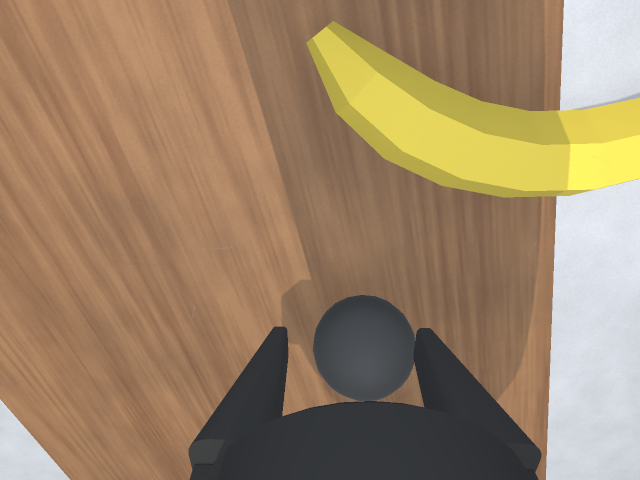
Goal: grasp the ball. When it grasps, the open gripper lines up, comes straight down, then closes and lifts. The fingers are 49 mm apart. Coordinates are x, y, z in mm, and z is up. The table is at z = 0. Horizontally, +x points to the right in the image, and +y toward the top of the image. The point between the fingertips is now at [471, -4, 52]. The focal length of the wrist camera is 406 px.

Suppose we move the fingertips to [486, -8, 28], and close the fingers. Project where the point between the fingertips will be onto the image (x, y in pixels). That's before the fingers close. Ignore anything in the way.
[381, 310]

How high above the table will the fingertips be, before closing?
28 mm

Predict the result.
A finger catches its edge, and pushes it aside.

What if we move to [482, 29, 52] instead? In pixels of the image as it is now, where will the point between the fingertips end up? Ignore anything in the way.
[385, 271]

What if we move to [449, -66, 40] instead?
[300, 421]

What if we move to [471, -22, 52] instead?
[349, 376]
